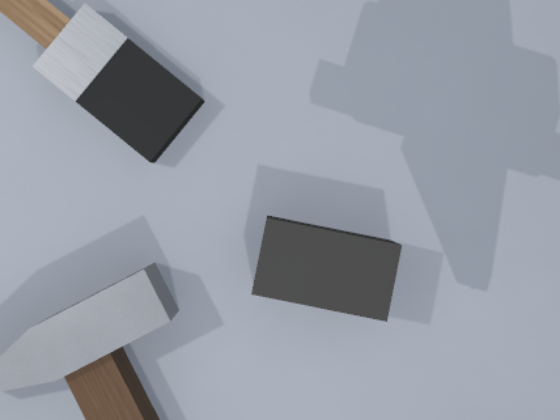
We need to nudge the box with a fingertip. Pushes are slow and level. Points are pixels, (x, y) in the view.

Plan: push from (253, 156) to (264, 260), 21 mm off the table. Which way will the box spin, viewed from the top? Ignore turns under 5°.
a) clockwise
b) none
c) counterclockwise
c
